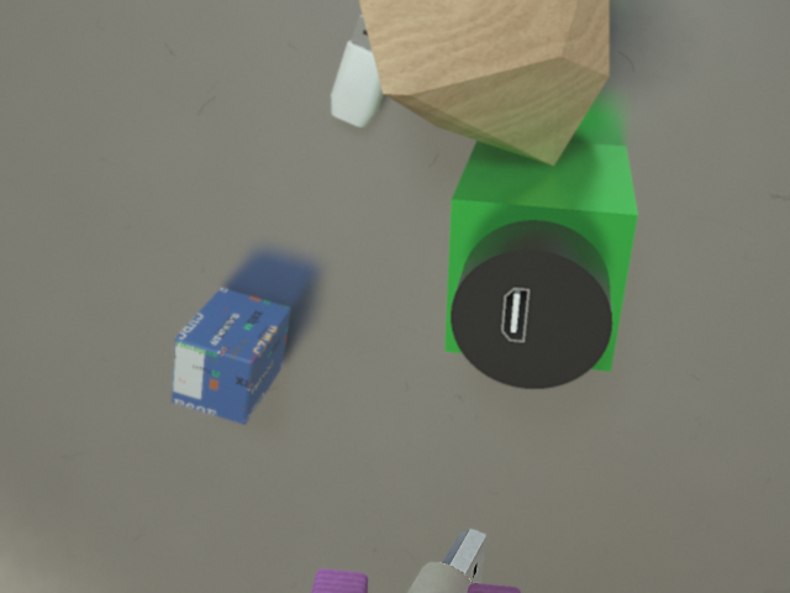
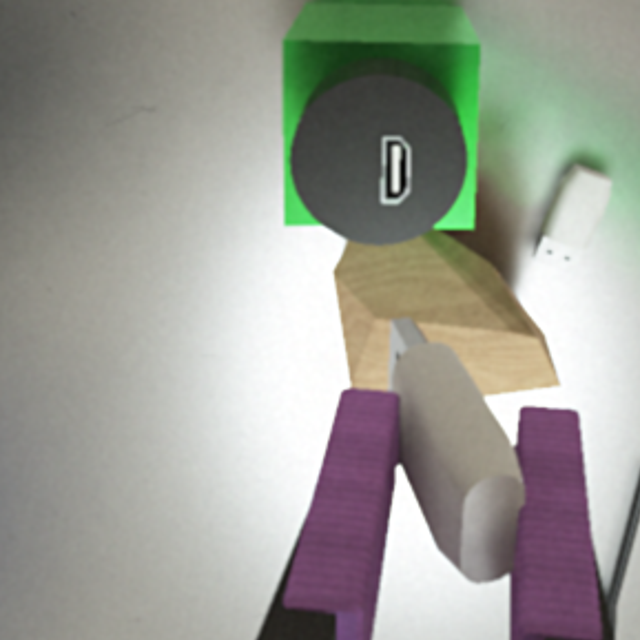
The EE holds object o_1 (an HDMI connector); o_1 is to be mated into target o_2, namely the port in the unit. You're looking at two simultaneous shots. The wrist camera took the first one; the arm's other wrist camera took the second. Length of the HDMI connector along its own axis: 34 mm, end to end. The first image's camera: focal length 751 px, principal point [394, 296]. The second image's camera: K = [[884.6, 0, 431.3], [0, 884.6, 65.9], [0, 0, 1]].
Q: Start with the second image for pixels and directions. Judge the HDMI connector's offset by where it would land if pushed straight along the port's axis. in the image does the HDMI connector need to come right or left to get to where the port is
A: left

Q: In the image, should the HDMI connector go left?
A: Yes

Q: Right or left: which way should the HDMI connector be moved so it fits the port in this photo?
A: left

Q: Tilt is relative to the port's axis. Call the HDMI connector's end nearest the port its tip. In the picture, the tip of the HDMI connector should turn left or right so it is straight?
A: right

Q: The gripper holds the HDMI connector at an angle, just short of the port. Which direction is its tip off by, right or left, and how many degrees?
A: Left, 15 degrees

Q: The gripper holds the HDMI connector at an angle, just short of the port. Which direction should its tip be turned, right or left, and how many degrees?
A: Right, 15 degrees
